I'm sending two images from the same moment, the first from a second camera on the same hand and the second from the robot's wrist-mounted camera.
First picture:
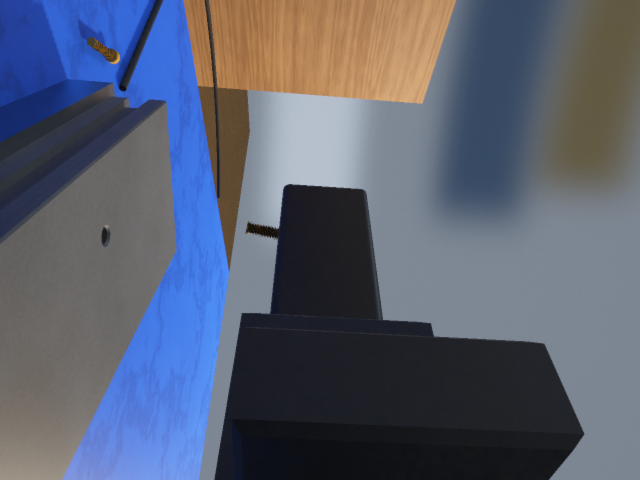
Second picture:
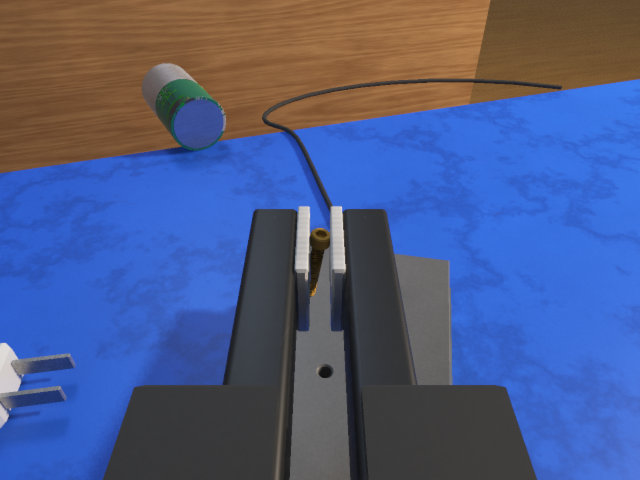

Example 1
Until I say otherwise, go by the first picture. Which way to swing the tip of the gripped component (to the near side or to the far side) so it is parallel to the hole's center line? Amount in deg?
far side, 5°
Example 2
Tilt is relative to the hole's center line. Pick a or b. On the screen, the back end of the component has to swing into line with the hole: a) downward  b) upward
b
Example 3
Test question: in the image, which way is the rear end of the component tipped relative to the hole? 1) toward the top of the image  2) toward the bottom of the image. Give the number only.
2
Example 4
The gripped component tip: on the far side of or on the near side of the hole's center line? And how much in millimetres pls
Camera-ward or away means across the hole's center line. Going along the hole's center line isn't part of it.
near side, 2 mm
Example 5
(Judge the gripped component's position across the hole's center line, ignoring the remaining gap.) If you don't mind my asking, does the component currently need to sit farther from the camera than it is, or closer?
farther
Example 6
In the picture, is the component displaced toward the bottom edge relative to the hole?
No
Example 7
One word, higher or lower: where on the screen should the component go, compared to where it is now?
lower
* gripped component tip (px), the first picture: (246, 227)
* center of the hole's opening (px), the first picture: (105, 236)
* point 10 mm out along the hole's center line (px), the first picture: (152, 238)
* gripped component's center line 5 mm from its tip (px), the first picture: (269, 231)
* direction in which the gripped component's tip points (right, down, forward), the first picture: [-0.97, -0.20, -0.13]
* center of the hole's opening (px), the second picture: (324, 371)
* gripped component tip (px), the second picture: (309, 292)
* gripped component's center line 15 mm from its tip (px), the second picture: (318, 246)
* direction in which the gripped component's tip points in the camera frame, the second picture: [-0.16, 0.75, 0.64]
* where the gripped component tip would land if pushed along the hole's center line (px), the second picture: (310, 367)
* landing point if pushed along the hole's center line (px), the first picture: (103, 218)
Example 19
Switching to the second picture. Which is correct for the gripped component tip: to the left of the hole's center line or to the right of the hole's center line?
left
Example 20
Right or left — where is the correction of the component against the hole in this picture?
Right
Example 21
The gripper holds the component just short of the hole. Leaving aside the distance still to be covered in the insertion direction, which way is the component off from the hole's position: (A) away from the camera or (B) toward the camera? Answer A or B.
A
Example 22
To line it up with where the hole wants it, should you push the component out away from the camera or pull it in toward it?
Pull in
